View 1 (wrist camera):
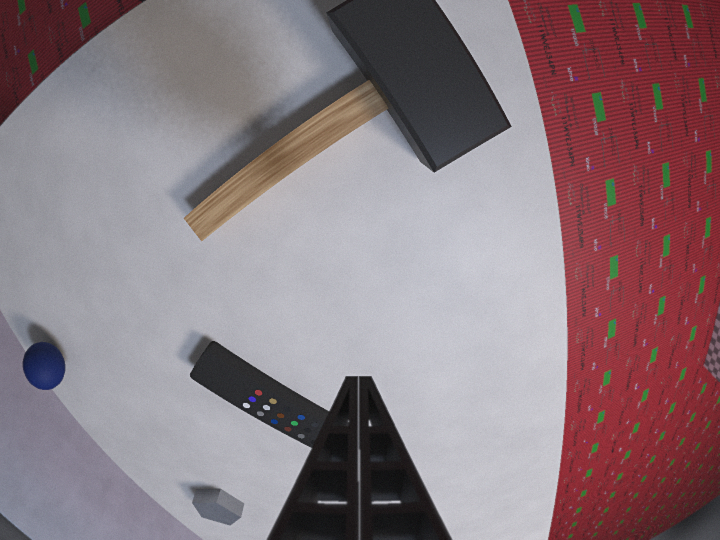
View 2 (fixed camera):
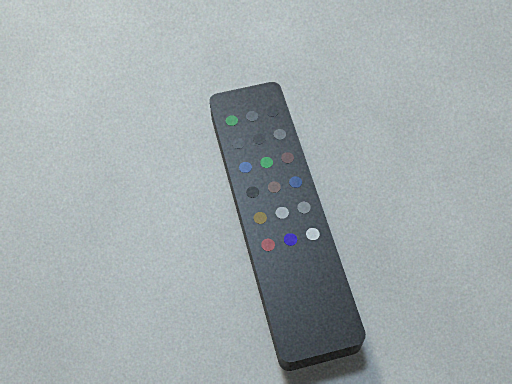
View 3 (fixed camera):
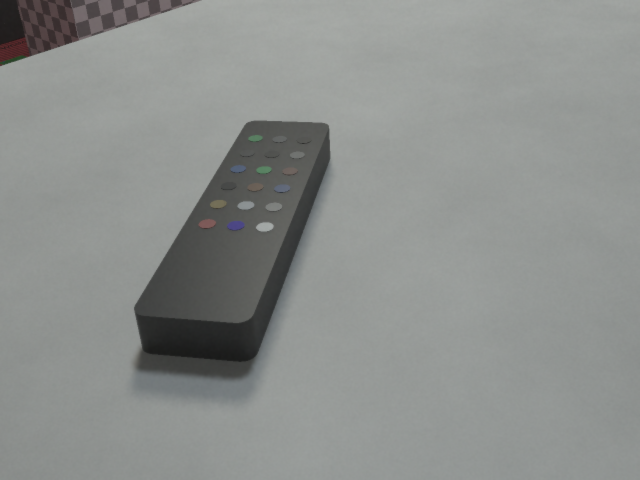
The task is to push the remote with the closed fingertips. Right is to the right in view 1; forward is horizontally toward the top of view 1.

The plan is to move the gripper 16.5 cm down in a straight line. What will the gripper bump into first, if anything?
The table
